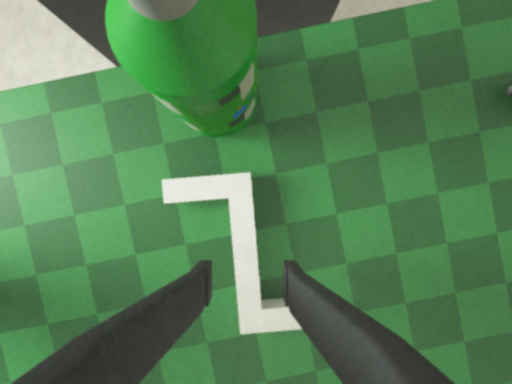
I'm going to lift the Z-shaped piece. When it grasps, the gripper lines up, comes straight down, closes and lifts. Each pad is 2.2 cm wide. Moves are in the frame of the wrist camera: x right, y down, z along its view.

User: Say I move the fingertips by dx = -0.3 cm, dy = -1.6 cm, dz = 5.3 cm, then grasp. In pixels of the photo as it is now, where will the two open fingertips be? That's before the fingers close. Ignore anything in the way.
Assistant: (219, 237) and (272, 237)

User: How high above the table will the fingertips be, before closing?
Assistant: 0.6 cm

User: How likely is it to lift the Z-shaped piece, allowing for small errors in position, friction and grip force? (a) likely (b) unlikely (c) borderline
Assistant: a
